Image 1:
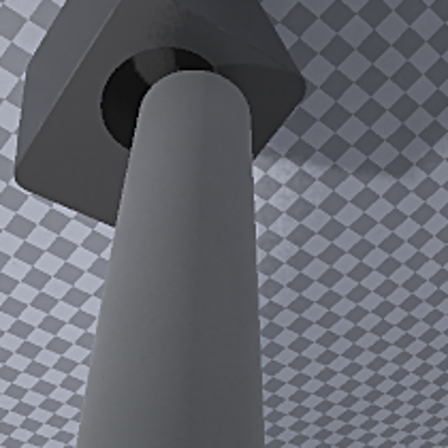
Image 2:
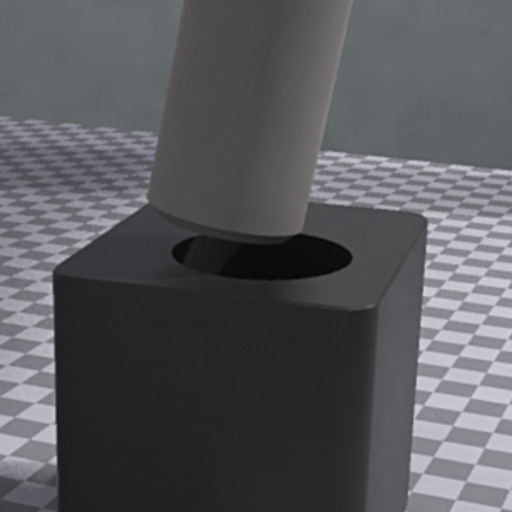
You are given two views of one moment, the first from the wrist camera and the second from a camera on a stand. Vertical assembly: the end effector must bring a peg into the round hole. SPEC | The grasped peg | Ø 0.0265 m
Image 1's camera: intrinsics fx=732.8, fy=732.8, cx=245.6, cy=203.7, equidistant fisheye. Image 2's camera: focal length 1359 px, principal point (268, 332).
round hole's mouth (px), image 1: (163, 104)
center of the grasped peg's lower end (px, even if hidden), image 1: (195, 115)
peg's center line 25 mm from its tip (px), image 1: (190, 174)
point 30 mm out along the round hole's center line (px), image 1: (178, 173)
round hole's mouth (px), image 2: (262, 253)
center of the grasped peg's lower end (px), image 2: (222, 224)
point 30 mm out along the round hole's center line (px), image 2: (267, 76)
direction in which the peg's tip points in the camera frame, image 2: [-0.20, 0.94, 0.28]
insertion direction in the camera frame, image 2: [-0.03, 0.94, 0.33]
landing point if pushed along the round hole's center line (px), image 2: (221, 255)
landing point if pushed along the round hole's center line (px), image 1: (192, 104)

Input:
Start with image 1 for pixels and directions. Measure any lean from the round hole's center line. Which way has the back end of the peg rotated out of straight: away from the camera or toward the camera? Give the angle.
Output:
Toward the camera, 3°

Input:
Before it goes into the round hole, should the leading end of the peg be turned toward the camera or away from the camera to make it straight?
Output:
toward

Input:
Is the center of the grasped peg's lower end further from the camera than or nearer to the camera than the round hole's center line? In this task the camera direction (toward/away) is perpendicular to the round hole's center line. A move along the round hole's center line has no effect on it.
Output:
further

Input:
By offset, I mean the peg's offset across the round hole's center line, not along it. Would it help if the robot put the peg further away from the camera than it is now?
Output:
No
